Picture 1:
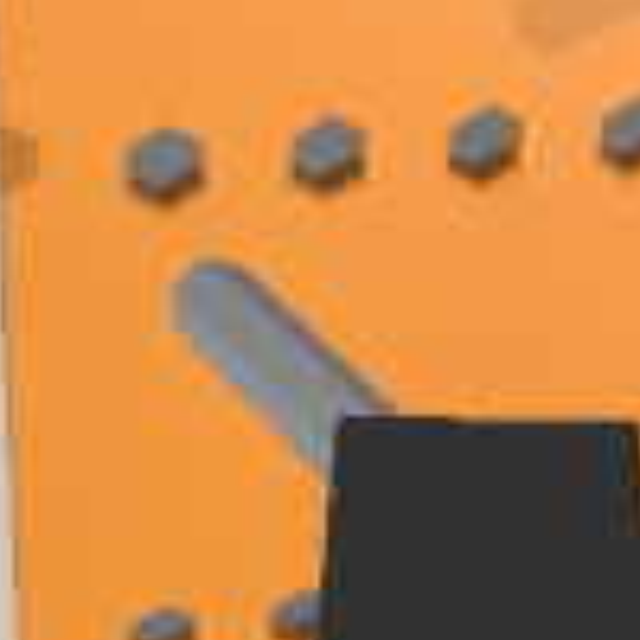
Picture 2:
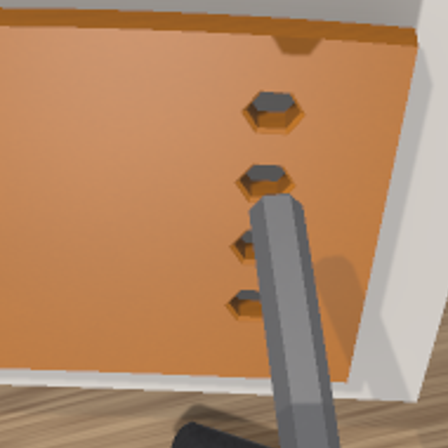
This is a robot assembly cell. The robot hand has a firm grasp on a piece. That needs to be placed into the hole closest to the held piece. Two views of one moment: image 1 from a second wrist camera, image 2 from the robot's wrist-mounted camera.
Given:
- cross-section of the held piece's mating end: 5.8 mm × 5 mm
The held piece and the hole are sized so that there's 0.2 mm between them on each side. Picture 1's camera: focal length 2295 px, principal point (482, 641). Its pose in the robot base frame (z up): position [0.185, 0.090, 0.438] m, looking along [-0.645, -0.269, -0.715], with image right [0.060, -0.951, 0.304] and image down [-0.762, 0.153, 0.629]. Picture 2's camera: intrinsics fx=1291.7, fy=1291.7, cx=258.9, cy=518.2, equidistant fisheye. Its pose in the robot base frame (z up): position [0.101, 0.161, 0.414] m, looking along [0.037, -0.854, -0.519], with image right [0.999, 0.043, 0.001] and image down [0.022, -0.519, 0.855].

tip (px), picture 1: (208, 296)
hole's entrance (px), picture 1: (169, 171)
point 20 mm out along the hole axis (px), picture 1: (236, 327)
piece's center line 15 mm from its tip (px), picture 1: (309, 395)
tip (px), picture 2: (275, 205)
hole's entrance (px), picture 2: (273, 113)
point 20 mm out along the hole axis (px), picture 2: (275, 237)
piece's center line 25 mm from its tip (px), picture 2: (306, 417)
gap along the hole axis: 0.016 m
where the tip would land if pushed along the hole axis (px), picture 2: (274, 107)
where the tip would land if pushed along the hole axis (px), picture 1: (156, 172)
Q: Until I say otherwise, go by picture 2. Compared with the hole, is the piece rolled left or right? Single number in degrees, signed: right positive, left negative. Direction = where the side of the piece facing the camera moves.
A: -4
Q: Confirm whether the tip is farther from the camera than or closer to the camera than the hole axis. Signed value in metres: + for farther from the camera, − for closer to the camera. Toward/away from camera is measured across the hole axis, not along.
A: -0.001
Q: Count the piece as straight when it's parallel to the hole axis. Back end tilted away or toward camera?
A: away
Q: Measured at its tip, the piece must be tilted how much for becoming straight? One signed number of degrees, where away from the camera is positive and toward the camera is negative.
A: +11°
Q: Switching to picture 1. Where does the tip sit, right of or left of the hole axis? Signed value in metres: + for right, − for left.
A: -0.001
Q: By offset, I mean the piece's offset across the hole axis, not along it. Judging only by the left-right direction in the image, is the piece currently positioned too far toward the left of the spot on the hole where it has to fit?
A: Yes
